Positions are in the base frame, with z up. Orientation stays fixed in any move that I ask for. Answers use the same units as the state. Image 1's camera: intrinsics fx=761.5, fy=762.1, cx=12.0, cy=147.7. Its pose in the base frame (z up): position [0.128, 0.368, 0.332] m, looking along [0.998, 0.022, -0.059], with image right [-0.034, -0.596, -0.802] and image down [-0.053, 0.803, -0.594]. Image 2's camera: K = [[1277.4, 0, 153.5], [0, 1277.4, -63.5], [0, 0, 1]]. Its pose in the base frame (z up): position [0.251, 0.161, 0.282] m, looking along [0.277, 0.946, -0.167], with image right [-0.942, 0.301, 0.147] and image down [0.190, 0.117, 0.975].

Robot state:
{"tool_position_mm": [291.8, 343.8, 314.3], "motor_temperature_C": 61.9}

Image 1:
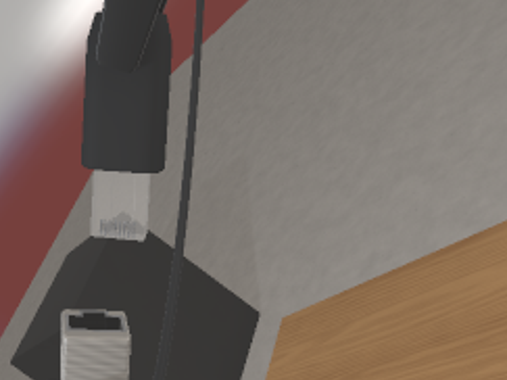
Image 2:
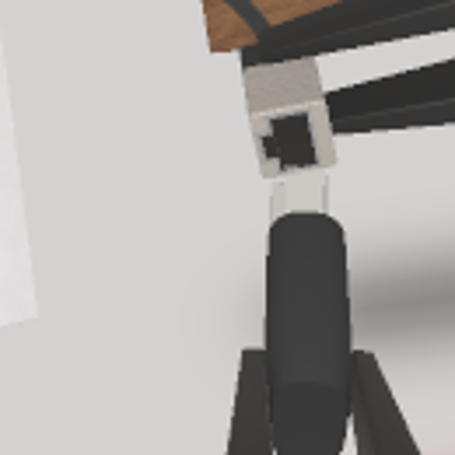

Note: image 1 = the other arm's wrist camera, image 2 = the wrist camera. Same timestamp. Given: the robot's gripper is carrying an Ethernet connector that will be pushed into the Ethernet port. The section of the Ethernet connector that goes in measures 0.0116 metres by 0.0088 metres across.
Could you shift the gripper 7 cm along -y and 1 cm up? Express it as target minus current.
[0.0, -70.0, 10.0]
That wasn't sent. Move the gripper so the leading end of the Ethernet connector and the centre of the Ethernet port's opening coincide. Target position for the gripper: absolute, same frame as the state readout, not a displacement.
[296.0, 363.1, 305.6]
